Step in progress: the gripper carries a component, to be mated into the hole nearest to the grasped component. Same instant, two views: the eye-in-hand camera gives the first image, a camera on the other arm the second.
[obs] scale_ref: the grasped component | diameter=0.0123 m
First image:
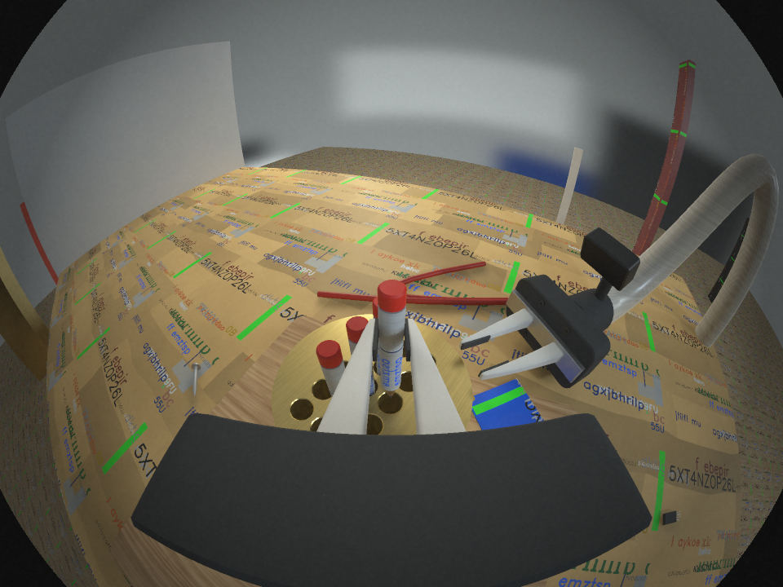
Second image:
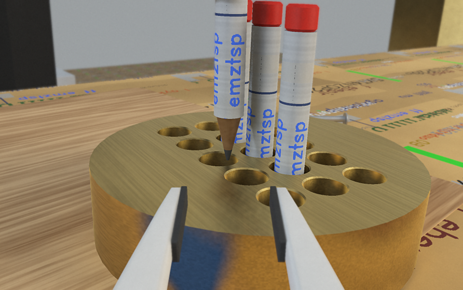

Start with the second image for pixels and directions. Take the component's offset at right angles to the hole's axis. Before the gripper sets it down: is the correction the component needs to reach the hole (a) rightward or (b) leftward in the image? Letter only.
b
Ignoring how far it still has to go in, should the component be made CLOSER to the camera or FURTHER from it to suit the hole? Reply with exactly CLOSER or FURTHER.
FURTHER
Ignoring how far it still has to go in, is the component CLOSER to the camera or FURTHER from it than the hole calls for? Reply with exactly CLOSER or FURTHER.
CLOSER
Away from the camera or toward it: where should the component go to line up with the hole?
Away from it
